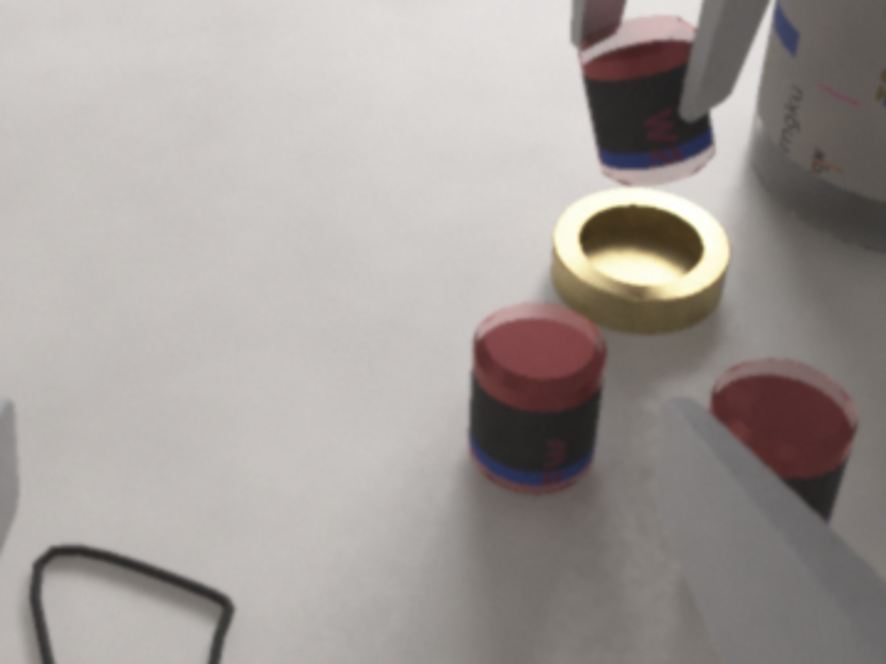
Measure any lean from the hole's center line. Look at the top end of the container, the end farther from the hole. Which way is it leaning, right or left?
Left
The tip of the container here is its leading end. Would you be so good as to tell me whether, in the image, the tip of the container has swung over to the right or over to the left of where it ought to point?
It has swung 17° over to the right.
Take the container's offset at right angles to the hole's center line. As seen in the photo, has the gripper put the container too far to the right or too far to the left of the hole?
It has put it too far to the right.
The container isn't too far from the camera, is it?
Yes, it is.
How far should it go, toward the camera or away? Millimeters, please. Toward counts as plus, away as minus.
+6.1 mm
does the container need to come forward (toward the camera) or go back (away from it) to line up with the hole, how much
forward, 6.1 mm
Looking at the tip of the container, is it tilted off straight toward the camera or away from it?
Toward
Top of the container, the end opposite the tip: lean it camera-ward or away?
Camera-ward
